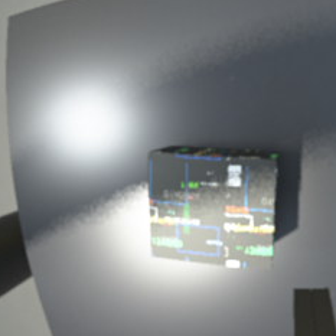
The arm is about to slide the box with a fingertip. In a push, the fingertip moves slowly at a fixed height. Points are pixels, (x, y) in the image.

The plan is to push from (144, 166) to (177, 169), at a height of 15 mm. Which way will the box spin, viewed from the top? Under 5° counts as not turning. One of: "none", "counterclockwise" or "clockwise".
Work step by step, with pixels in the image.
In the image, it goes mostly right.
The center of mass is at (216, 203).
The push's line passes above the center of mass.
Pushing right, above the center of mass, turns it clockwise.
Answer: clockwise
